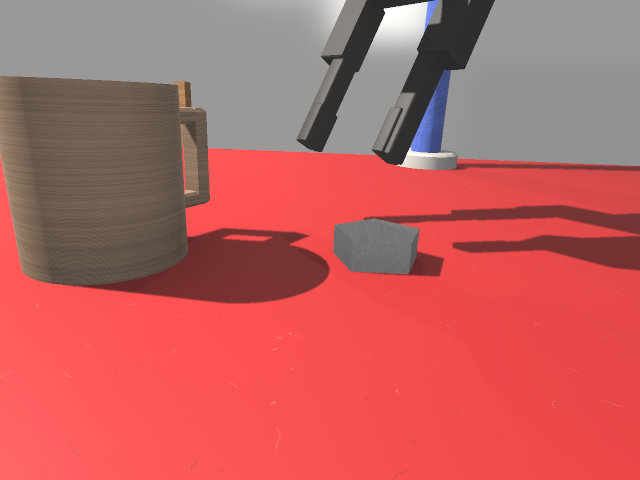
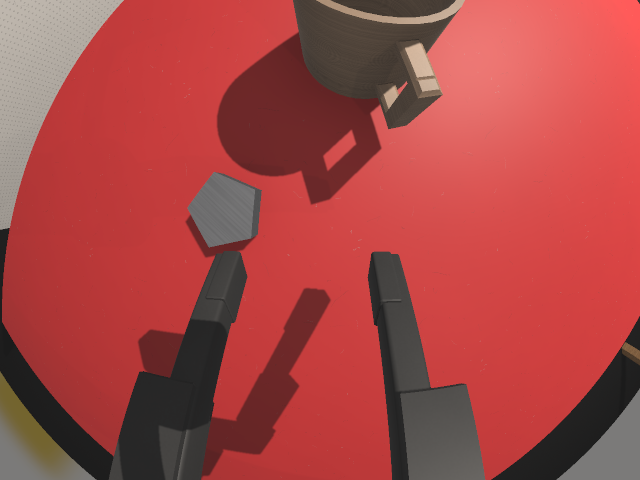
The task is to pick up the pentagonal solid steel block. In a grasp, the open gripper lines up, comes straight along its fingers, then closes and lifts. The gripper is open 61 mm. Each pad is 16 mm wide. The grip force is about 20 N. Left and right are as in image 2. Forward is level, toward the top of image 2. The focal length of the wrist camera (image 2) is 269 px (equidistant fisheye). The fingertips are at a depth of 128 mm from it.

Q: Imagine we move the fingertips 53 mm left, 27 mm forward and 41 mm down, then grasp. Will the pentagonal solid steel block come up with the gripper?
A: Yes.

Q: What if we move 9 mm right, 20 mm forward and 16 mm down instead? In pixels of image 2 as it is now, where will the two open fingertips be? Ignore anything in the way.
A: [266, 221] and [381, 221]

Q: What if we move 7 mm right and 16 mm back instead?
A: [259, 296] and [381, 296]

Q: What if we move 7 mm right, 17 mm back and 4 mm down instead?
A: [261, 294] and [379, 295]

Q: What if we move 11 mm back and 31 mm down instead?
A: [260, 269] and [360, 269]
